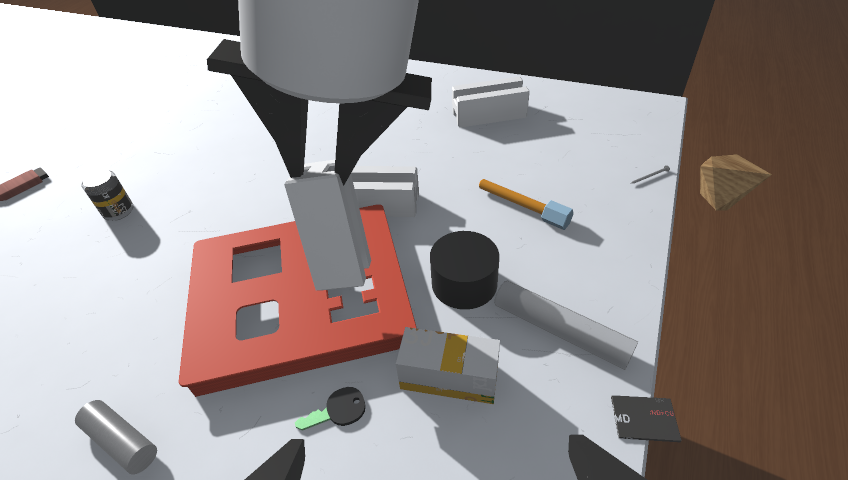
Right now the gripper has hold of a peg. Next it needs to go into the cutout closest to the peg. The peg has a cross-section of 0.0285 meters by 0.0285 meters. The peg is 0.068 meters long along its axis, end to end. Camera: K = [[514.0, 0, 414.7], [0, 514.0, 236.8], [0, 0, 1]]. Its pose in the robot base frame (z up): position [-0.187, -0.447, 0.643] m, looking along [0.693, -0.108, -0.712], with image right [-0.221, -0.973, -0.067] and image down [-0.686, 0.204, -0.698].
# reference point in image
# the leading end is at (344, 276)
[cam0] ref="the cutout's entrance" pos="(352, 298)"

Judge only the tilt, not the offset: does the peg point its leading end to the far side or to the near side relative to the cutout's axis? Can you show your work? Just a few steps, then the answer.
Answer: Leading end at (344, 276)
50 mm back along its center line: (324, 200)
If it were straight, that would be at (329, 215)
The difference has a component of 20.3 px to the far side
At about 1.21 px/mm, that's 20.3 / 1.21 = 16.8 mm
Its top leans asin(16.8 / 50) = 20° that way, so its leading end points to the near side
Answer: Near side
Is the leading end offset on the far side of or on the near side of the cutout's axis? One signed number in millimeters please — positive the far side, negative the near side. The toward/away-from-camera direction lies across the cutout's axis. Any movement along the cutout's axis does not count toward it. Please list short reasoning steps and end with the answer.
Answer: Leading end at (344, 276), cutout at (352, 298)
Gap along the axis ≈ 30.8 mm
Pushed straight in, it lands at (352, 307)
Its miss has a component of 9.0 px to the near side
Scale that way ≈ 1.22 px/mm
Offset = 9.0 / 1.22 = 7.4 mm
Answer: -7.4
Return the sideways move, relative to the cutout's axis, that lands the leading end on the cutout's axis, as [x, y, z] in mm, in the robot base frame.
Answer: [7.5, -0.6, 0.0]
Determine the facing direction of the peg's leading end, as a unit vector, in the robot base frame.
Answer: [-0.34, -0.03, -0.94]
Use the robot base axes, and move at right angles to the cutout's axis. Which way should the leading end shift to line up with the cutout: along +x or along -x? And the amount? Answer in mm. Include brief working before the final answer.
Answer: Move right ≈ 1.0 mm, along [0.06, -1.00, 0.00]
Move to the far side ≈ 7.4 mm, along [1.00, 0.06, 0.00]
x: 1.0 × 0.06 + 7.4 × 1.0 = 7.5 mm
Answer: +x, 7.5 mm
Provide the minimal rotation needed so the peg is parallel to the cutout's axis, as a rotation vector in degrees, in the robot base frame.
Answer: [2, -20, 0]
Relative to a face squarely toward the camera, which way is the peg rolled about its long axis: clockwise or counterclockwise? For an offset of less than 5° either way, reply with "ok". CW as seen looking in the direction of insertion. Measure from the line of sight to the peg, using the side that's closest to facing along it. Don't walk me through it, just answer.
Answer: Clockwise
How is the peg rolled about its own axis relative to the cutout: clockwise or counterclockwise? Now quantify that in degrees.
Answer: Clockwise, 15°
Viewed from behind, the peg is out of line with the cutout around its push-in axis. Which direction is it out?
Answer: Clockwise
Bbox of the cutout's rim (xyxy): [327, 277, 377, 321]
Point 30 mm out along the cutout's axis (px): (344, 268)
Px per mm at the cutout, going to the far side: 1.2
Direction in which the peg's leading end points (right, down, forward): [0.16, 0.88, 0.44]
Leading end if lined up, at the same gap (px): (344, 267)
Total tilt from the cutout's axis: 20°
